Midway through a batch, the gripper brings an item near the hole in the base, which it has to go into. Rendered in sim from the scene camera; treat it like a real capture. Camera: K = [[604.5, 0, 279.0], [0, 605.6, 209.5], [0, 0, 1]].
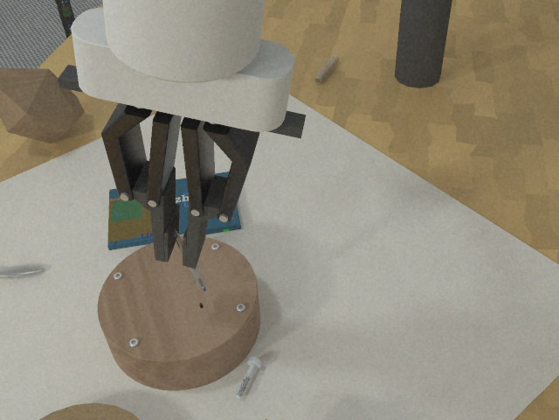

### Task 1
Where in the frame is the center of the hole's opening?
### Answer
[201, 305]
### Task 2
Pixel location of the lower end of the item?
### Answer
[204, 288]
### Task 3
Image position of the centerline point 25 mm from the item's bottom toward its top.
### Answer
[192, 266]
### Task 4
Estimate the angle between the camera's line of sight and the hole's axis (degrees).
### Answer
39
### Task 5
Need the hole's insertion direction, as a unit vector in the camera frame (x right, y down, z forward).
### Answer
[0.04, 0.73, 0.68]
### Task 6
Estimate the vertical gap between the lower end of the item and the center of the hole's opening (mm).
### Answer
15
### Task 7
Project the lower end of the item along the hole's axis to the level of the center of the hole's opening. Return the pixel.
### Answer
[207, 303]
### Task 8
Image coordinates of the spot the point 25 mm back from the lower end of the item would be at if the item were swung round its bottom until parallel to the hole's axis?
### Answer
[199, 263]
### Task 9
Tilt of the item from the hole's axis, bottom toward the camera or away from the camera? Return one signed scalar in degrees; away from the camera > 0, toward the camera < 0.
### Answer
3
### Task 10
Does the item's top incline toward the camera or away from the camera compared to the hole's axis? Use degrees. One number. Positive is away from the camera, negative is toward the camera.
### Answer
-3
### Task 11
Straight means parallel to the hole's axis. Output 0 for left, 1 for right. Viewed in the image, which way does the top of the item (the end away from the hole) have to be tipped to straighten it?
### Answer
1
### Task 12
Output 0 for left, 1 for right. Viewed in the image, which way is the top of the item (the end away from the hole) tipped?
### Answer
0
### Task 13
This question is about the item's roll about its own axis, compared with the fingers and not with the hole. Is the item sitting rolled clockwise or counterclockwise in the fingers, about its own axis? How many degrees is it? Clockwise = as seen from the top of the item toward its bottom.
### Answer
Hard to tell from this view: somewhere between 21° counterclockwise and 62° counterclockwise. I'd look again from closer, or from another side.
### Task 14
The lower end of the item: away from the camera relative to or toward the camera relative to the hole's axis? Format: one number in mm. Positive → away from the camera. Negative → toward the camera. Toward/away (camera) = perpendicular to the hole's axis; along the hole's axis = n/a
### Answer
1
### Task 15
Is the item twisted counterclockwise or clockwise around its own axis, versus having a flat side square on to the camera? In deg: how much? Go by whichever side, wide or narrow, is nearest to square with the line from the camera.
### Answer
Hard to tell from this view: probably between 16° clockwise and 25° counterclockwise. I'd look again from closer, or from another side.
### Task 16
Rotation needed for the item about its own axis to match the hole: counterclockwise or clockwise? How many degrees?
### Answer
Hard to tell from this view: somewhere between 18° clockwise and 23° counterclockwise. I'd look again from closer, or from another side.
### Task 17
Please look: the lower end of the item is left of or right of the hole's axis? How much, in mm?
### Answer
4 mm right
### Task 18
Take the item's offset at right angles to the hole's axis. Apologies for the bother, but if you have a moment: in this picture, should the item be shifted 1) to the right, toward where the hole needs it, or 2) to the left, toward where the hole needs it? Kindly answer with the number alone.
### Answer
2
